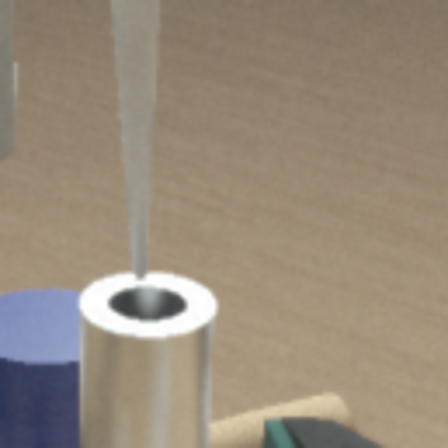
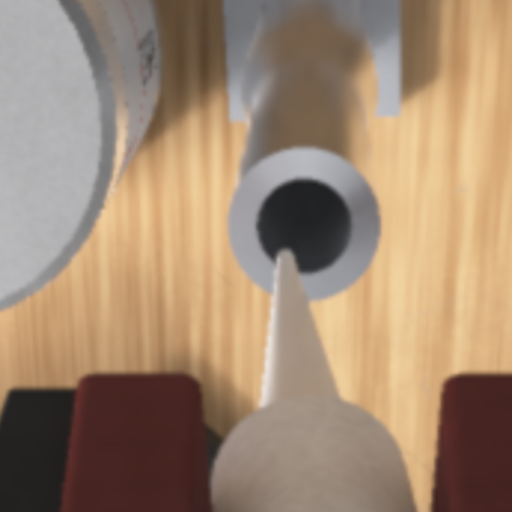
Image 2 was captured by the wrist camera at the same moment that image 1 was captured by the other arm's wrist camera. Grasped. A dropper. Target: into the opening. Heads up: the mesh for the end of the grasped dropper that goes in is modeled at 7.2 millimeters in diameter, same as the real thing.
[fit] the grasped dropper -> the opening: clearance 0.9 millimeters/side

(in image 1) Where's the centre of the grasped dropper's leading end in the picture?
(140, 278)
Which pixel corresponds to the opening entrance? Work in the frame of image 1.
(147, 303)
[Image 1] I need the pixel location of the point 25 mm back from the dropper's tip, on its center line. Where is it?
(136, 63)
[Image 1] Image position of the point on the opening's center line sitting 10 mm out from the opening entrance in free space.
(149, 218)
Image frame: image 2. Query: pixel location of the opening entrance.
(304, 226)
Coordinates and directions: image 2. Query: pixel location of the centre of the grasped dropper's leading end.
(285, 257)
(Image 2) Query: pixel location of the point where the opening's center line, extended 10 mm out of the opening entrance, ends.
(303, 255)
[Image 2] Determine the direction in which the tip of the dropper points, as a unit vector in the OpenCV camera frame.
[-0.05, -0.47, 0.88]
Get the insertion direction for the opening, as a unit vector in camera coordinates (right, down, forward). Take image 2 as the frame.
[0.00, -0.47, 0.88]
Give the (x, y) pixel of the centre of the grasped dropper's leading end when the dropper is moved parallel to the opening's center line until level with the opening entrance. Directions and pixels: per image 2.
(285, 252)
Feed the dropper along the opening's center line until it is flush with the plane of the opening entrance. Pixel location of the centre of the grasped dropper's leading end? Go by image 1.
(139, 291)
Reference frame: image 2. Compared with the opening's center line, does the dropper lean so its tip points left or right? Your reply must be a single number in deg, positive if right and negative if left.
-3
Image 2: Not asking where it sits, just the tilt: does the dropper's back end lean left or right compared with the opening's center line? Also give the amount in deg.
right, 3°
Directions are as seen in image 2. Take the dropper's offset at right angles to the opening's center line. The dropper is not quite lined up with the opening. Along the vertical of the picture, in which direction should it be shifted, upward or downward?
Upward
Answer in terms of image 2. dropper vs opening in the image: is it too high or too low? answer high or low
low
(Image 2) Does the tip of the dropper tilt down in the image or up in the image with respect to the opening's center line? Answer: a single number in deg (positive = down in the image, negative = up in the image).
0
